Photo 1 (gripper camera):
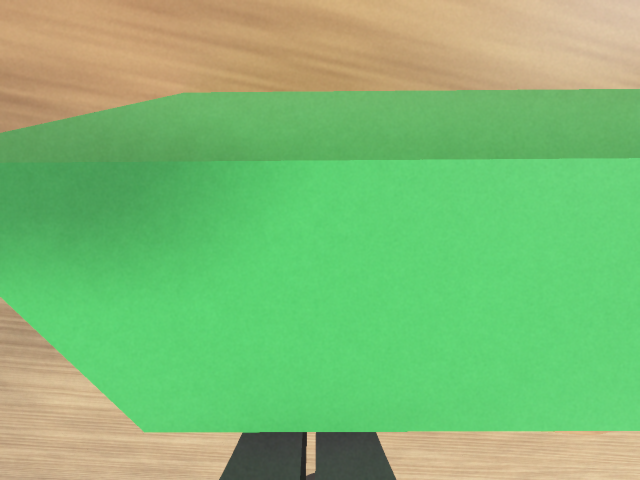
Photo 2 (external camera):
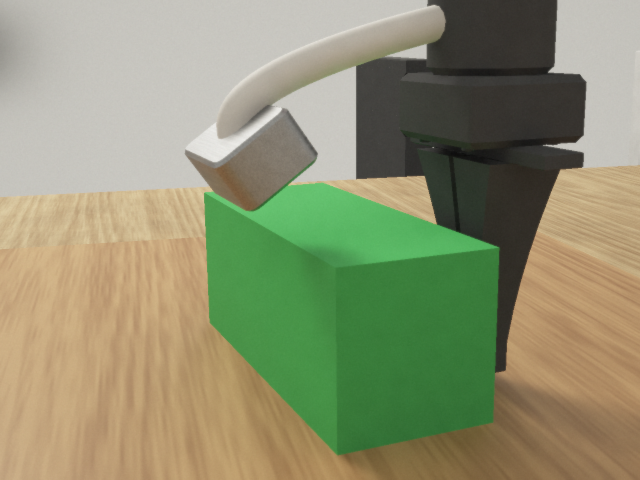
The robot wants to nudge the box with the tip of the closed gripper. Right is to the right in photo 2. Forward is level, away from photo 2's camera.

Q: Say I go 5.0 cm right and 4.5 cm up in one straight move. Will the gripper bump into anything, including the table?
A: No
